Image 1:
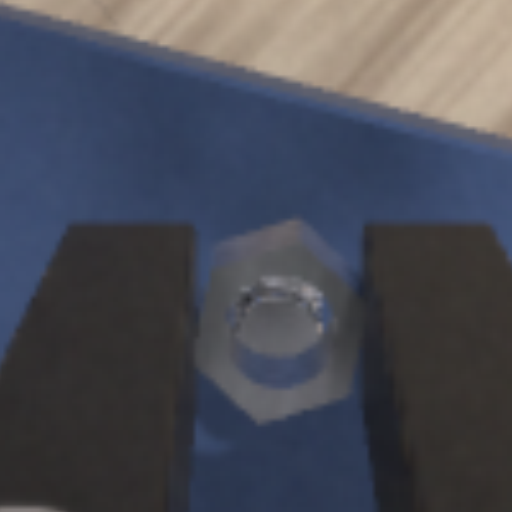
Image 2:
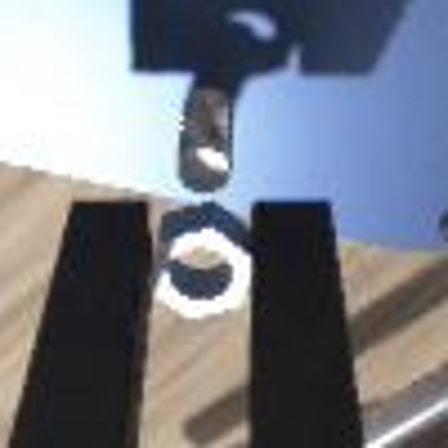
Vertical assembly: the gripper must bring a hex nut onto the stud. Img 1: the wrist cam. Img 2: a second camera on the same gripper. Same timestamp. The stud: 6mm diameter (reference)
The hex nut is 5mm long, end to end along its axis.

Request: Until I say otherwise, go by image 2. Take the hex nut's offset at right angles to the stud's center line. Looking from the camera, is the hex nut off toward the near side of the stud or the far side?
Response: Far side
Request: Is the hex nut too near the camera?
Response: No
